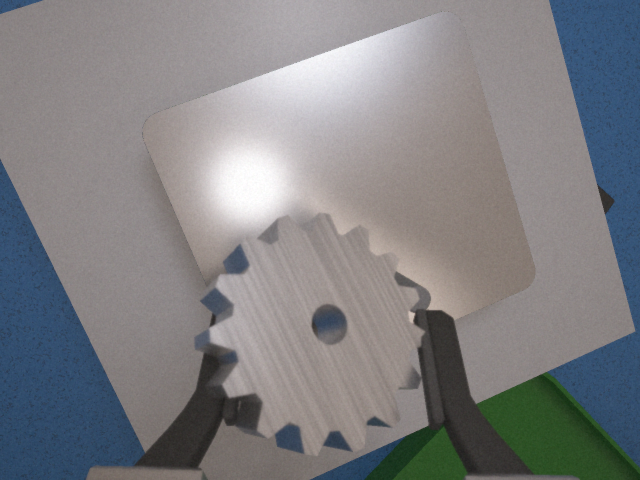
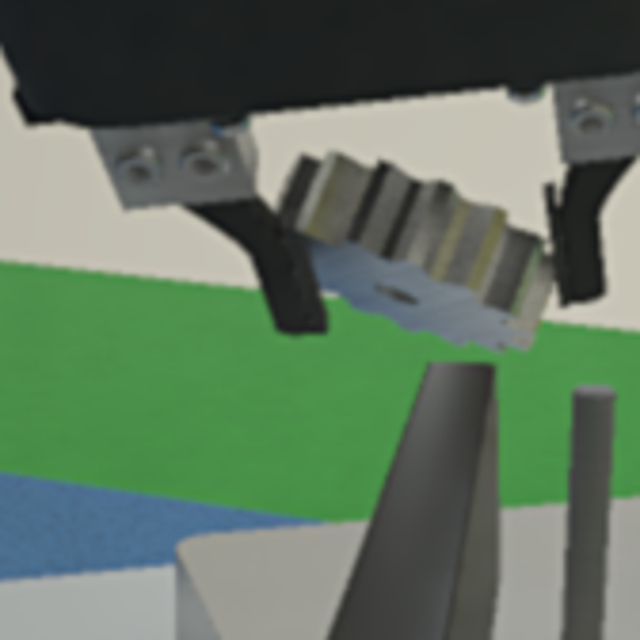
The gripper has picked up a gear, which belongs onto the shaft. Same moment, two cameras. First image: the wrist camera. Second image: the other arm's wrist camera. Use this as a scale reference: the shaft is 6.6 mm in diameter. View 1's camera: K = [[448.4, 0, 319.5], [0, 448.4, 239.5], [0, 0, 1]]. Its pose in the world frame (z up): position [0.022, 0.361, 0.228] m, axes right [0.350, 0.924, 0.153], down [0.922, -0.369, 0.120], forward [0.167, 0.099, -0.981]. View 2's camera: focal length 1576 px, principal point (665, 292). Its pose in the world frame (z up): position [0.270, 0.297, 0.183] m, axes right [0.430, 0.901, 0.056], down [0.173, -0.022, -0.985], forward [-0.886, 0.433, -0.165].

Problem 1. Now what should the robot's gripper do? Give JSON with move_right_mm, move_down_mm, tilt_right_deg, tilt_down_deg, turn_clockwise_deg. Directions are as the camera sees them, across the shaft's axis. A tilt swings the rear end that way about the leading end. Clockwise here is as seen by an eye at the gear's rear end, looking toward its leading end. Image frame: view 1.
{"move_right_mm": 29.2, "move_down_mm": -2.0, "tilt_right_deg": -18, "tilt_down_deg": 24, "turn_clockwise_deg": 0}
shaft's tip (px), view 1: (418, 300)
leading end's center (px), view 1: (301, 332)
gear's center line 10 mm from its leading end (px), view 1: (324, 325)
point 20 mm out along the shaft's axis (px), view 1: (456, 326)
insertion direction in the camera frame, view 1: [-0.15, -0.12, 0.98]
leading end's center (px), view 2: (396, 294)
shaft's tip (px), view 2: (594, 388)
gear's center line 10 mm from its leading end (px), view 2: (421, 232)
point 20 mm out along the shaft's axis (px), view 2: (601, 255)
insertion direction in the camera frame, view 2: [-0.06, 0.98, 0.17]
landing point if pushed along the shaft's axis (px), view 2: (394, 384)
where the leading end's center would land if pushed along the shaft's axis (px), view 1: (295, 314)
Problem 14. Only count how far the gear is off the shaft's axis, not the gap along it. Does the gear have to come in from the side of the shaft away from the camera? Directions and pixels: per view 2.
No
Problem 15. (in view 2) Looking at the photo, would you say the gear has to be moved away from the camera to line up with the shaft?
Yes
